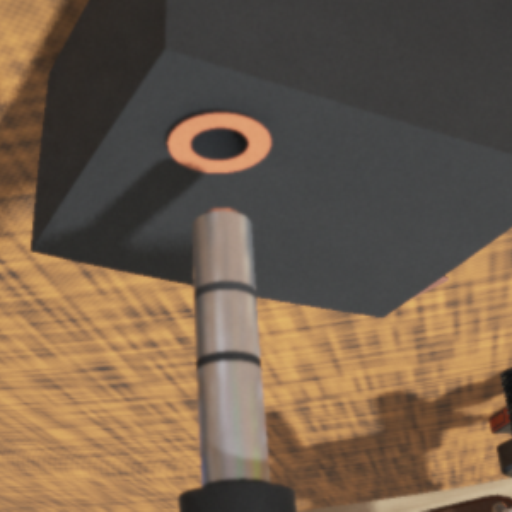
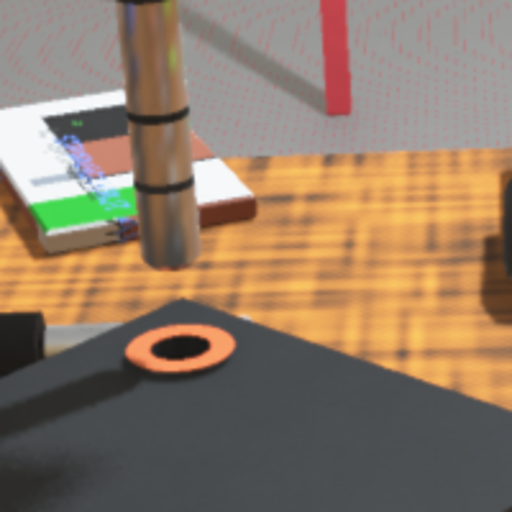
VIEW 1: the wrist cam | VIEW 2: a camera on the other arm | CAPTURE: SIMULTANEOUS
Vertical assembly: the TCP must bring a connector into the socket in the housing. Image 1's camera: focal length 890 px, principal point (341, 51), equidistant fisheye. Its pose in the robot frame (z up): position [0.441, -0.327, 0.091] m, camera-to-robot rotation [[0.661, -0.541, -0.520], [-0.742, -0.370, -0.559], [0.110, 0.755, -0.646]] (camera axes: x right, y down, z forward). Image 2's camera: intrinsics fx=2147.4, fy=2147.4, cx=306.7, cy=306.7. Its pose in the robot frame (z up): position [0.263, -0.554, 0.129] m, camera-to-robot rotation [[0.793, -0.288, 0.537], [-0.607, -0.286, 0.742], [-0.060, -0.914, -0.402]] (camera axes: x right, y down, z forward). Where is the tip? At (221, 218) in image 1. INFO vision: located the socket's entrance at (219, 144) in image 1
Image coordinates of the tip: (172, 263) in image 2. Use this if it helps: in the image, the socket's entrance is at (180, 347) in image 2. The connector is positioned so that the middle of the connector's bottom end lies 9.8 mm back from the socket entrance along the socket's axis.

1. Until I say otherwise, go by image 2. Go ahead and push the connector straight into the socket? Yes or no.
Yes. It's lined up and straight, so guide it straight in.
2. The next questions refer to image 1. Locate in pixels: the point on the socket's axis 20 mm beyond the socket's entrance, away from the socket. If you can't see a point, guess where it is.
(226, 305)
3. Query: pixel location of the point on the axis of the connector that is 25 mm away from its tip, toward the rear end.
(233, 445)
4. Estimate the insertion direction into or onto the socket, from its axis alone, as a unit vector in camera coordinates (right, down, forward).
[-0.11, -0.76, 0.65]
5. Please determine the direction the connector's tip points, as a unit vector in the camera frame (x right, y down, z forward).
[-0.11, -0.76, 0.64]
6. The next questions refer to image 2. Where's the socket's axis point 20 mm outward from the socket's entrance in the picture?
(164, 172)
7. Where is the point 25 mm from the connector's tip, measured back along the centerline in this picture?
(150, 34)
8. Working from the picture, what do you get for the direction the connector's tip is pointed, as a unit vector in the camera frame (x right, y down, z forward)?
[0.06, 0.91, 0.40]
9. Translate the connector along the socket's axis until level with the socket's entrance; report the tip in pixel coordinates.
(179, 347)
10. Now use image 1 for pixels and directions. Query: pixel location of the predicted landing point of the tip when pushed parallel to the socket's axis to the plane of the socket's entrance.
(218, 143)
